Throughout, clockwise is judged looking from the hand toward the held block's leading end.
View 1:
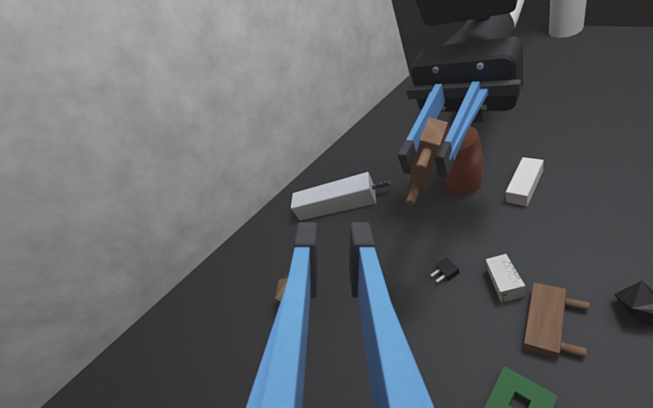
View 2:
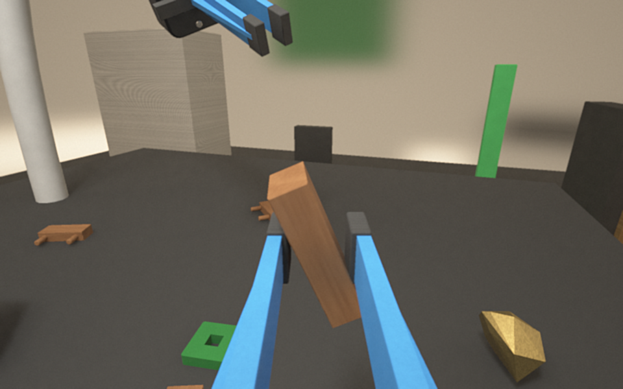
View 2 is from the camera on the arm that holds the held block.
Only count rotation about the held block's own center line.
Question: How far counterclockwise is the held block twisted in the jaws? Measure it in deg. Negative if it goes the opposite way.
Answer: 22

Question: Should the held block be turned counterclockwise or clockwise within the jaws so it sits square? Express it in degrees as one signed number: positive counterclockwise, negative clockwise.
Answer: -22
